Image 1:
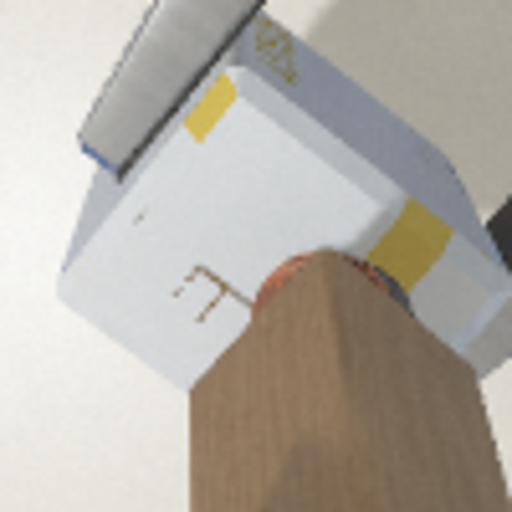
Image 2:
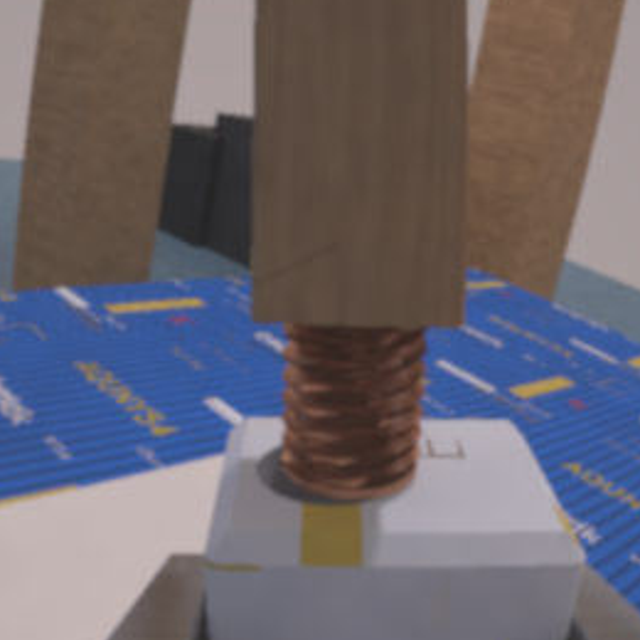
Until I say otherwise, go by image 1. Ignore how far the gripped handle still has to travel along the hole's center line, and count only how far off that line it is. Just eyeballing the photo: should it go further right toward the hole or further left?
It should go further right.
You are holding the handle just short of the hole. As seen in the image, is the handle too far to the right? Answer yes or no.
No
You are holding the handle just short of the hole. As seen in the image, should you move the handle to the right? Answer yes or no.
Yes
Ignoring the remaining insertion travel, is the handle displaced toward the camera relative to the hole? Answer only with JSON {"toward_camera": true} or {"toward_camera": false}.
{"toward_camera": true}
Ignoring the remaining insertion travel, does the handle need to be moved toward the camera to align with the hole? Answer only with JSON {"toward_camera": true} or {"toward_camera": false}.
{"toward_camera": false}
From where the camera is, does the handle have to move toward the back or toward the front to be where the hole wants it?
back
